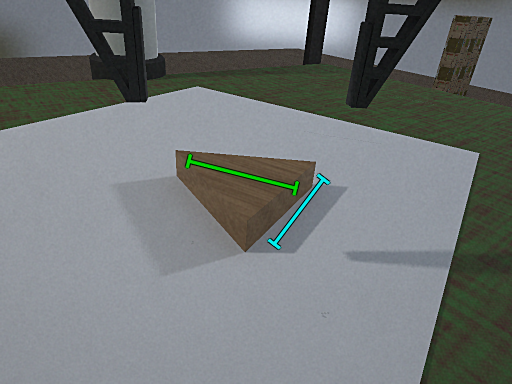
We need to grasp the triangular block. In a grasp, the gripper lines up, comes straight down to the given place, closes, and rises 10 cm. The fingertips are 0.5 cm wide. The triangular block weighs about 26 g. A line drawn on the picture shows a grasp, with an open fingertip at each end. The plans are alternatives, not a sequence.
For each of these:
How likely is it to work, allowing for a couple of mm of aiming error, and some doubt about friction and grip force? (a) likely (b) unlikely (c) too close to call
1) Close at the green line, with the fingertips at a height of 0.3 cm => b
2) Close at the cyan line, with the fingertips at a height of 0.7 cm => b
